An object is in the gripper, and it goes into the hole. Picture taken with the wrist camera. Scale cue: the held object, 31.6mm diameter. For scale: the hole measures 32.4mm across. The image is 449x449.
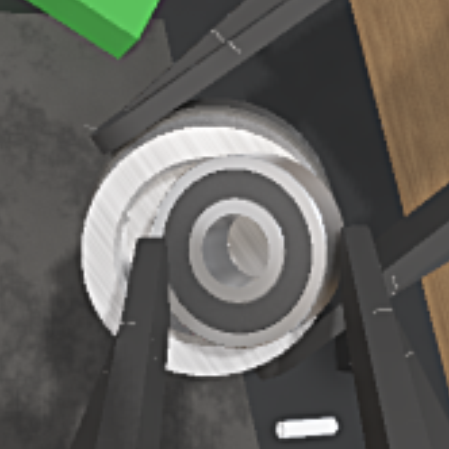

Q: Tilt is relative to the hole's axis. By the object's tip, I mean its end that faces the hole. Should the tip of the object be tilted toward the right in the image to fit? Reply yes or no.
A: no
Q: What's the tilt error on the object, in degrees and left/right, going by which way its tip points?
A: 22° right
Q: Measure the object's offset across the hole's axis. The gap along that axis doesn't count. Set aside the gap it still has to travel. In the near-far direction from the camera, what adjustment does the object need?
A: Move it farther from the camera.
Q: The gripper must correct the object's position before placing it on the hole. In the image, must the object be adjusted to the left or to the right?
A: To the left
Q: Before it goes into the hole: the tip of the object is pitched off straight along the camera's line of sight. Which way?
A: Away from the lens
